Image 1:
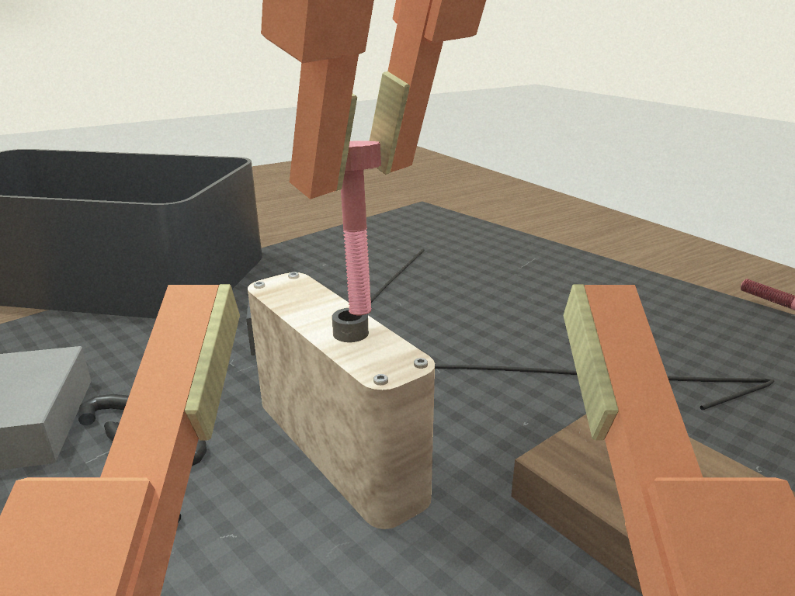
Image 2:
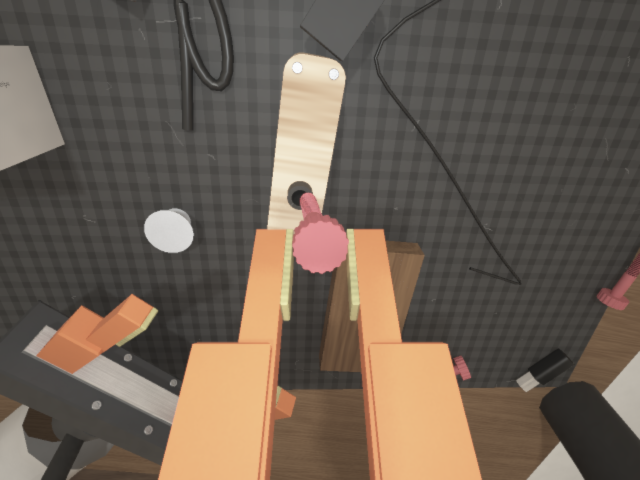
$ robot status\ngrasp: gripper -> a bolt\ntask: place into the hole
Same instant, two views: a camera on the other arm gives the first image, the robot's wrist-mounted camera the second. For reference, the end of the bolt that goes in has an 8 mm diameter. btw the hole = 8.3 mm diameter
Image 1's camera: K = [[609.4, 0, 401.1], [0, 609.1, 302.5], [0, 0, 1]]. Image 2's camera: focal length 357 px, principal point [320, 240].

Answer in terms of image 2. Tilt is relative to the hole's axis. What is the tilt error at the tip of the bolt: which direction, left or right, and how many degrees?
Left, 3°
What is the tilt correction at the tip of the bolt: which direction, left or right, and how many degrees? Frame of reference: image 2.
Right, 3°
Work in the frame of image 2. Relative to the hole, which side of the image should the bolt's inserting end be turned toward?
Right
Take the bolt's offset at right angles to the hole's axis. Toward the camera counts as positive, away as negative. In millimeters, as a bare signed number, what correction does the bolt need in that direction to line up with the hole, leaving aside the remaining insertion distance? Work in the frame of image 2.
1.1
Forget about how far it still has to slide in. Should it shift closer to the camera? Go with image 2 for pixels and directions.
Yes
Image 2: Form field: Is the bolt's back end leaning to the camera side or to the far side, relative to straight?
The back end leans 6° to the camera side.
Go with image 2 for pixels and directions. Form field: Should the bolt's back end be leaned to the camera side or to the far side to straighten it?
The back end should be leaned 6° to the far side.
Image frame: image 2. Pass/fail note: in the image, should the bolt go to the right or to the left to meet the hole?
To the left
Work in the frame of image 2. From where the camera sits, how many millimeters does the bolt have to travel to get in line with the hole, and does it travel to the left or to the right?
3.8 mm, to the left
